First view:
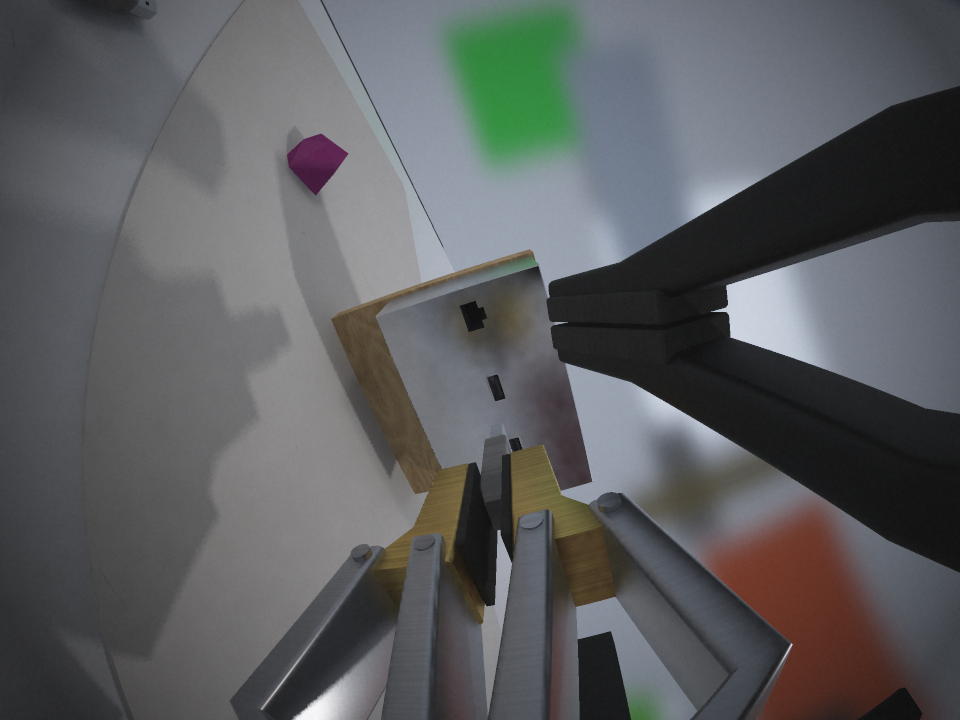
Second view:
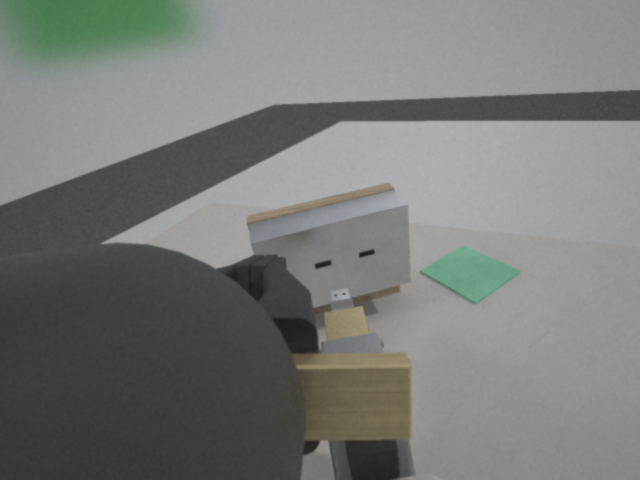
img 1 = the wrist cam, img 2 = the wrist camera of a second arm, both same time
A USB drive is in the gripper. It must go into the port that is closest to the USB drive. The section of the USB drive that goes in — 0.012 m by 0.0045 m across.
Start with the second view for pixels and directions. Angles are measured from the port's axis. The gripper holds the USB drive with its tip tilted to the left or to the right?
The tip is tilted to the right.
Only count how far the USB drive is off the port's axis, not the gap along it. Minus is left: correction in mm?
-3.5 mm
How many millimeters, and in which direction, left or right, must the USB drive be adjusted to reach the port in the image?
3.5 mm, left
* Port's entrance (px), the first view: (496, 388)
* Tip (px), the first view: (501, 438)
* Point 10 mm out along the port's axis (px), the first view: (496, 398)
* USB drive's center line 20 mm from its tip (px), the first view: (500, 465)
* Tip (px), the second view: (339, 291)
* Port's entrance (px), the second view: (323, 264)
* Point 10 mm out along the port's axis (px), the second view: (326, 271)
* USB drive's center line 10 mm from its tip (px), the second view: (341, 301)
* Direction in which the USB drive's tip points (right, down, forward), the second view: [-0.07, -0.51, 0.86]
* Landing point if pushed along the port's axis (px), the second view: (327, 263)
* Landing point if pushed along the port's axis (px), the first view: (498, 395)
